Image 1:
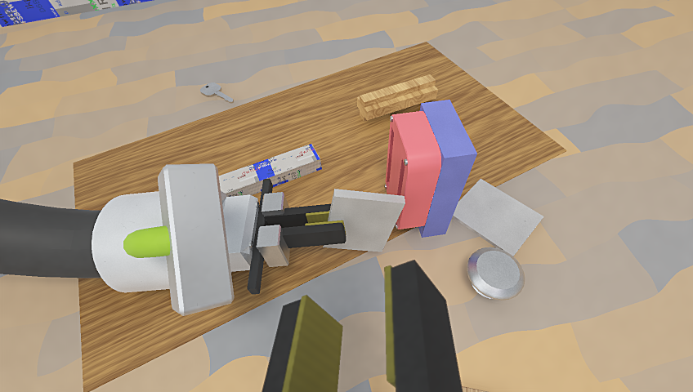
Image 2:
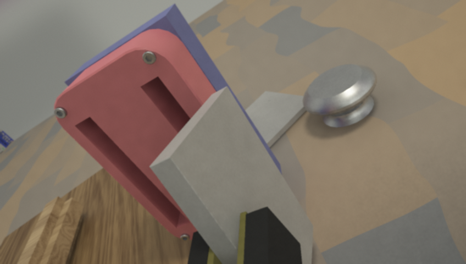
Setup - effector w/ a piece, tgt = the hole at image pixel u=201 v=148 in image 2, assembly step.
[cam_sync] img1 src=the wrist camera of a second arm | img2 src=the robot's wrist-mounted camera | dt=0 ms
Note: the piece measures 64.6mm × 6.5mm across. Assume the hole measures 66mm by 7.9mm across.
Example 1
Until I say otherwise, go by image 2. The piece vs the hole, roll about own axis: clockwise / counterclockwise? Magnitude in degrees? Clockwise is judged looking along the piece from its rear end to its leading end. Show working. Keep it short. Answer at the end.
Across its leading end, its midline runs from (258, 166) to (273, 160)
Matched to the hole, that would run from (258, 166) to (273, 161)
So it's rolled about 2° counterclockwise
So: Counterclockwise, 2 degrees
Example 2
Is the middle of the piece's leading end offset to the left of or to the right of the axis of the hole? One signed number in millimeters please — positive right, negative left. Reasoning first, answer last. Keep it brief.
Leading end at (265, 163), hole at (201, 148)
Gap along the axis ≈ 9.3 mm
Pushed straight in, it lands at (264, 149)
Its miss has a component of 62.6 px right
Scale that way ≈ 2.53 px/mm
Offset = 62.6 / 2.53 = 24.7 mm
So: +24.7
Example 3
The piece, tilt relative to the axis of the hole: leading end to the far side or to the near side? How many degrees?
Far side, 6 degrees
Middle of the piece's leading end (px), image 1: (392, 226)
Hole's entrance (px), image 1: (399, 191)
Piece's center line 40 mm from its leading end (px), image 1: (338, 221)
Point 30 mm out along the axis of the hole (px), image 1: (359, 197)
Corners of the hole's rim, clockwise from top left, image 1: (402, 158), (404, 166), (396, 219), (394, 211)
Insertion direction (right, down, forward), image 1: [0.99, -0.14, 0.05]
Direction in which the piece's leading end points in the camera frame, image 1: [0.99, 0.10, 0.13]
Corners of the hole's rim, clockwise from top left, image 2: (140, 86), (158, 76), (250, 197), (235, 203)
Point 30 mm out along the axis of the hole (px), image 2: (192, 203)
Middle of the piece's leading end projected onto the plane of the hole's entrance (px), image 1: (404, 224)
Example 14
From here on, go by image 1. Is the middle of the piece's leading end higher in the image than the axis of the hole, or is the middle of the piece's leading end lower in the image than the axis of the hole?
Lower
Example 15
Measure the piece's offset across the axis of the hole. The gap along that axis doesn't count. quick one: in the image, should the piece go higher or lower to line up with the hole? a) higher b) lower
a
